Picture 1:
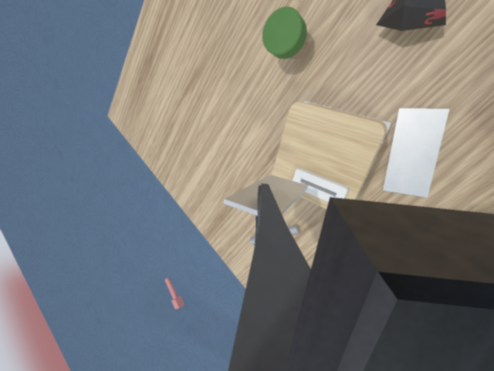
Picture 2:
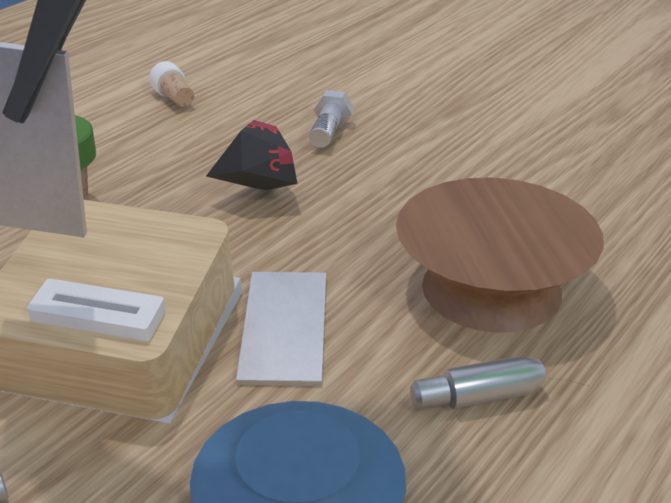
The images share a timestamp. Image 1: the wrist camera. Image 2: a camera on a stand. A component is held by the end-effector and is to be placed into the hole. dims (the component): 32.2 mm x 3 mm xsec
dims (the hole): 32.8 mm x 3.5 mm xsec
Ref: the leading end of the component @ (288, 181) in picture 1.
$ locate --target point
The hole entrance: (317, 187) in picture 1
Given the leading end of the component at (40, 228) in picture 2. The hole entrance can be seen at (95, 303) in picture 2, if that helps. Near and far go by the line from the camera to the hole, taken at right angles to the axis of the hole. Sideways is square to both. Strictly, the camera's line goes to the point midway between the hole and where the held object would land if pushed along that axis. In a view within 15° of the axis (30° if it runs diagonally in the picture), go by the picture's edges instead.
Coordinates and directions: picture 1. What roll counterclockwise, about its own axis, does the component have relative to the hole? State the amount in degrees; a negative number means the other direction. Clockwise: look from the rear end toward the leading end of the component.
6.1
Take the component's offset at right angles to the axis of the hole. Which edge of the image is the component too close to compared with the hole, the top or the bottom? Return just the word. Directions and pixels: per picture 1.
top
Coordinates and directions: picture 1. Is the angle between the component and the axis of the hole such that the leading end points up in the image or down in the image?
Down
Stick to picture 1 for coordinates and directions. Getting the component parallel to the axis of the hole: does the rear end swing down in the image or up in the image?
Down
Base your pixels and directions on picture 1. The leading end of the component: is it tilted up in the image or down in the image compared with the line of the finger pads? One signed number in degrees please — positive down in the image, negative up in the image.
4.3
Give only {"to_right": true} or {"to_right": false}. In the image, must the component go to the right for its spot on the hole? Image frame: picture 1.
{"to_right": true}
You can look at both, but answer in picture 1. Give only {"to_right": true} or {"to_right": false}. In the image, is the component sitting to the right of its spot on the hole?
{"to_right": false}
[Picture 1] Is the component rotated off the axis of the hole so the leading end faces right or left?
Left
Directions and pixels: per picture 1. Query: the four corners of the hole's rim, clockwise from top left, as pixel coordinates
(301, 178), (336, 193), (335, 196), (299, 181)
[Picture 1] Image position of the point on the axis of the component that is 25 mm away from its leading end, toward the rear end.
(277, 189)
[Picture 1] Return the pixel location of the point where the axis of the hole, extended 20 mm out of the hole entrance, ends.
(310, 193)
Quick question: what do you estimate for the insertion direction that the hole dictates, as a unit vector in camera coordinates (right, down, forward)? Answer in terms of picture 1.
[0.54, -0.25, 0.80]
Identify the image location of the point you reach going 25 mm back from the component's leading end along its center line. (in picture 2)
(32, 169)
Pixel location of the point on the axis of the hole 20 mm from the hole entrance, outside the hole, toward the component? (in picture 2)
(85, 260)
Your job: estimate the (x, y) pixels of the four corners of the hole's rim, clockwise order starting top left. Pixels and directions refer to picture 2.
(55, 292), (139, 306), (136, 313), (51, 299)
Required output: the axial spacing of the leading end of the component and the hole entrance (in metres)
0.0267
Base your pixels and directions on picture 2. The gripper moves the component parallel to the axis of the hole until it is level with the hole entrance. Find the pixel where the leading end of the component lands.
(56, 285)
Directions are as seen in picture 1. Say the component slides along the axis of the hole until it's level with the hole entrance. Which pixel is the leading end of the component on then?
(300, 174)
